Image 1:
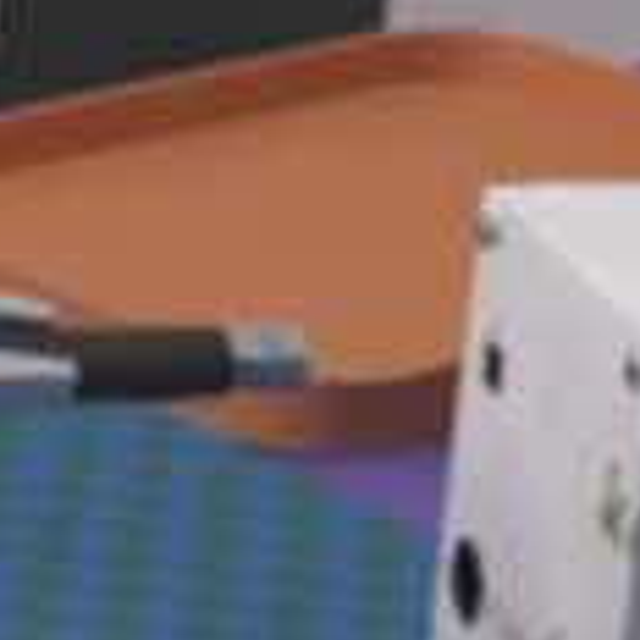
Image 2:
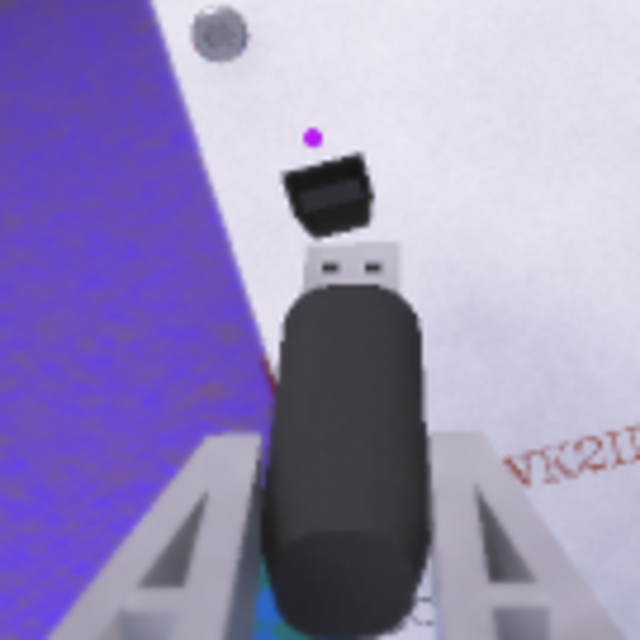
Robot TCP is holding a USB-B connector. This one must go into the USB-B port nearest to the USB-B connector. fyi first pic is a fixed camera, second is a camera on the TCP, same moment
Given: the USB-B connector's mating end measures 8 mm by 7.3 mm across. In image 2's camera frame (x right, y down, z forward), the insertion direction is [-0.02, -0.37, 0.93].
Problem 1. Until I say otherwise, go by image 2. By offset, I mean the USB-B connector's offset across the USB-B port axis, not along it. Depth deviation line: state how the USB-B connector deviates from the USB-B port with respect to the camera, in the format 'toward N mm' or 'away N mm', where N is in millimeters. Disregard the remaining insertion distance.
toward 4 mm
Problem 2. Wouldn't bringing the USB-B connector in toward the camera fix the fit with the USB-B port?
No
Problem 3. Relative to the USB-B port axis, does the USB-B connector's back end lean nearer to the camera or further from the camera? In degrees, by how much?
1.3 degrees further
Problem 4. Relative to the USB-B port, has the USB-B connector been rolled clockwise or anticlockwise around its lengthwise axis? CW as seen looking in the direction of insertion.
clockwise
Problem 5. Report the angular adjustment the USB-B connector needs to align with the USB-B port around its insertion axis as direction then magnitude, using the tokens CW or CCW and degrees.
CCW 14.5
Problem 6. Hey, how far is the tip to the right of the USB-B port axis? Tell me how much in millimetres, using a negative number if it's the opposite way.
2
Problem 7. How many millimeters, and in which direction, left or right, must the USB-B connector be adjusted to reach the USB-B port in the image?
2 mm, left
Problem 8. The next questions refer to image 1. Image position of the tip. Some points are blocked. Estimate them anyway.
(302, 360)
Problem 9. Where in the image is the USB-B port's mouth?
(493, 367)
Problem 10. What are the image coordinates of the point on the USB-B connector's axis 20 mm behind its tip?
(172, 363)
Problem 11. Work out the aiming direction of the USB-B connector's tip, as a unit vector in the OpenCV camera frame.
[1.00, -0.02, 0.05]
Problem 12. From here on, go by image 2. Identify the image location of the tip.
(353, 280)
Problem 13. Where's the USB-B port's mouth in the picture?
(331, 198)
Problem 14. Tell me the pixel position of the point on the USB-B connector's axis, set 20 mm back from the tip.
(350, 383)
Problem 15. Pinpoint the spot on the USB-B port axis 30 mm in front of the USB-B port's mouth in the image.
(331, 313)
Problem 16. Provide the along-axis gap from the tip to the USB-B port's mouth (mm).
31
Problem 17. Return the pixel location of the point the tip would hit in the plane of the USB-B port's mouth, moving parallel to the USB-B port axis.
(350, 165)
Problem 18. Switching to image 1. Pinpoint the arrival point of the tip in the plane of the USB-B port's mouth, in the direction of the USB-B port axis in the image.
(502, 356)
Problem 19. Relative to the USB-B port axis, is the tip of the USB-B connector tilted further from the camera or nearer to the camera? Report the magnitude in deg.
1.9 degrees nearer
